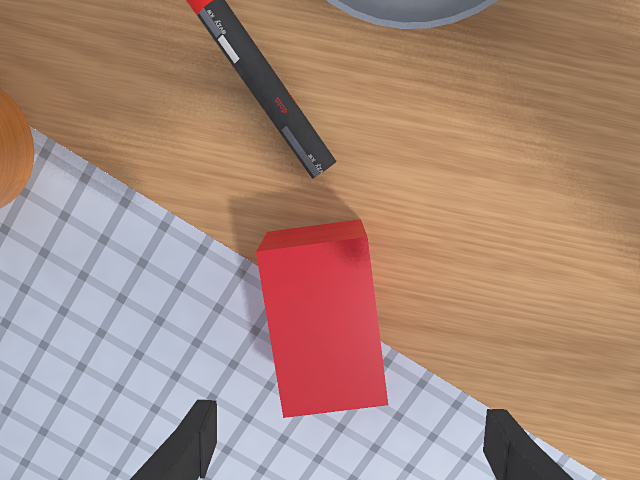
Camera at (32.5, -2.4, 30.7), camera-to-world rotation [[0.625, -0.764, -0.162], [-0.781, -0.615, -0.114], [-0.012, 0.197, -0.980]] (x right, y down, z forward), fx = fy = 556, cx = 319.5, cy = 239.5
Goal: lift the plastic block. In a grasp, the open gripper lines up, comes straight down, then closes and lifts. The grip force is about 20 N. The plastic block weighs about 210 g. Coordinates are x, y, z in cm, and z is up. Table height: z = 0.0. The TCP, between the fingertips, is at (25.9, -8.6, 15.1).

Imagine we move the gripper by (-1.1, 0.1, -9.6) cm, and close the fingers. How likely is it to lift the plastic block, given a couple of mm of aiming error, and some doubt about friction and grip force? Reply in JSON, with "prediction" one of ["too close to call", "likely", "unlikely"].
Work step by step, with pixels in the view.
Open fingertips: (239, 332) and (411, 338)
Their height above the table: 5.5 cm
Way in: clear.
Between the pads: nothing. They close 0.3 cm short of it.
Answer: {"prediction": "unlikely"}
